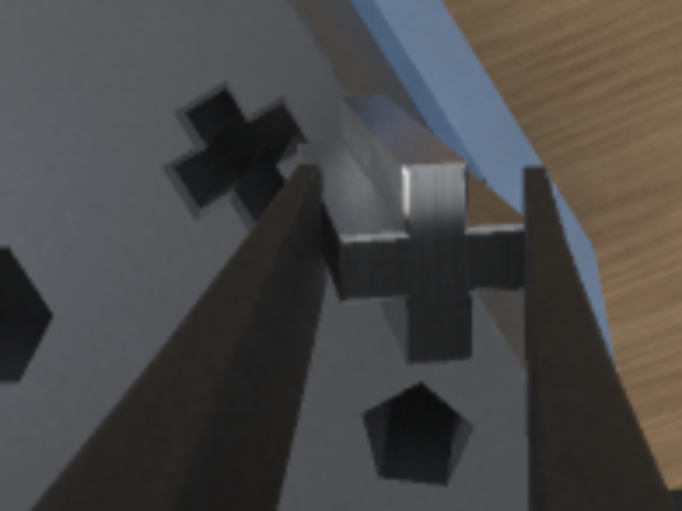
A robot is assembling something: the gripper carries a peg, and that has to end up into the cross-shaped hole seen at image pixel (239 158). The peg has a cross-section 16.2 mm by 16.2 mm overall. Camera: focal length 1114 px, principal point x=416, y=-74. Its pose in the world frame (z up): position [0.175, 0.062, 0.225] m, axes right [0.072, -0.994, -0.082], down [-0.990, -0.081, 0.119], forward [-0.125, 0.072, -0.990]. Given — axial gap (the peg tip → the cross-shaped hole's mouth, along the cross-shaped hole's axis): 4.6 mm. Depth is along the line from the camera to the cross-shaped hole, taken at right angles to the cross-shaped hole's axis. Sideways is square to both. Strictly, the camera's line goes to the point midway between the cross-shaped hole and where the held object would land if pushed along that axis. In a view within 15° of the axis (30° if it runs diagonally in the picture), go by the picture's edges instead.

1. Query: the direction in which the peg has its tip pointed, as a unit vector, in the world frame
[-0.16, 0.25, -0.96]
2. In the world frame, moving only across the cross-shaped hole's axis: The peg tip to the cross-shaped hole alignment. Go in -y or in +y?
+y
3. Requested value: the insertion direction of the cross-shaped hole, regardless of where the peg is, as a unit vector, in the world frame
[0.00, 0.00, -1.00]
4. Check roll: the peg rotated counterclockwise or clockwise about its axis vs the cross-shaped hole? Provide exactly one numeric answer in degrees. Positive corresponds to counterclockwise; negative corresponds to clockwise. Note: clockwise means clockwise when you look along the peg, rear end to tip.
-31
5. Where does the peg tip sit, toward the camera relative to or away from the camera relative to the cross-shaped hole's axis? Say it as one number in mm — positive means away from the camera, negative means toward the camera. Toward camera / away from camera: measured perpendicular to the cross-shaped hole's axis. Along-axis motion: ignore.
-9.7
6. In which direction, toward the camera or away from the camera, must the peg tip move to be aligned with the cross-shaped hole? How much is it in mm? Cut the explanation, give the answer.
Away, 9.7 mm
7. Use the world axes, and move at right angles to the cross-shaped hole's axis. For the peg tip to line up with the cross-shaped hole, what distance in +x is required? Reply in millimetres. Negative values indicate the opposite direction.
-2.9
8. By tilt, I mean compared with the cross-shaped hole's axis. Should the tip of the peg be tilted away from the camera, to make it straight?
No
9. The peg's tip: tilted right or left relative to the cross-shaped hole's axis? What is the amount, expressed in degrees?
Left, 9°
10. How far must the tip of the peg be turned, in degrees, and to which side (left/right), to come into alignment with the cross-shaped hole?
9 degrees, right
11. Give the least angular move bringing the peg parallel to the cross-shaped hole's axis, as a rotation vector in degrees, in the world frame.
[-14, -10, 0]
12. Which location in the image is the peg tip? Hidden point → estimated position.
x=363, y=161
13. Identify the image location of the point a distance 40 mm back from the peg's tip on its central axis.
x=422, y=242
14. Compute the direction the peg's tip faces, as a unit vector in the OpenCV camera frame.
[-0.18, 0.03, 0.98]
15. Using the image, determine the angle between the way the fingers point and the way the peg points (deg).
23°
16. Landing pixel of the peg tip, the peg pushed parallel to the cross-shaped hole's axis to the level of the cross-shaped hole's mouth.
x=368, y=149
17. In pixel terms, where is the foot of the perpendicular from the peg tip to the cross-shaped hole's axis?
x=230, y=170
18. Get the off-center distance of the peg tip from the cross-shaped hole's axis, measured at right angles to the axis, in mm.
16.8 mm
